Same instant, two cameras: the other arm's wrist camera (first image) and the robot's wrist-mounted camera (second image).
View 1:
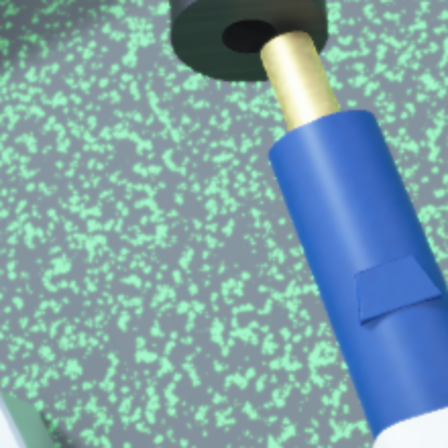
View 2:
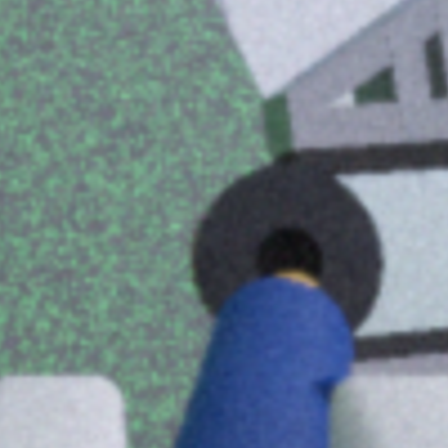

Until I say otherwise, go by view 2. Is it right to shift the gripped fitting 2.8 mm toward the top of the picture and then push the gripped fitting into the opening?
Not yet. Swing the gripped fitting's tail end 8 degrees to the right and 17 degrees toward the top of the picture, pivoting on its tip. Then make that move, and push it straight in.
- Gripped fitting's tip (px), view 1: (284, 45)
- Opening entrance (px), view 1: (249, 36)
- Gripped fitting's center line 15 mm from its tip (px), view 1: (353, 216)
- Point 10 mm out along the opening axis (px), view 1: (256, 143)
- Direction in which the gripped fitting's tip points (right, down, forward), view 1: [-0.31, -0.85, 0.43]
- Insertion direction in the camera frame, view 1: [-0.03, -0.80, 0.59]
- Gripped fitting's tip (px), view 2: (291, 304)
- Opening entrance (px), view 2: (289, 260)
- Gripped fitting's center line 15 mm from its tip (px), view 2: (273, 387)
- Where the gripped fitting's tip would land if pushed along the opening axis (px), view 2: (290, 303)
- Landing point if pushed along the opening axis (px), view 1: (284, 37)
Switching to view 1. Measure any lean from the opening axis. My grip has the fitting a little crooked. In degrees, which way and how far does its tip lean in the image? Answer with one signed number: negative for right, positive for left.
15°
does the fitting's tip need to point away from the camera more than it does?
yes
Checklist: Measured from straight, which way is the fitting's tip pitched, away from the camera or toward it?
The tip is pitched 11° toward the camera.
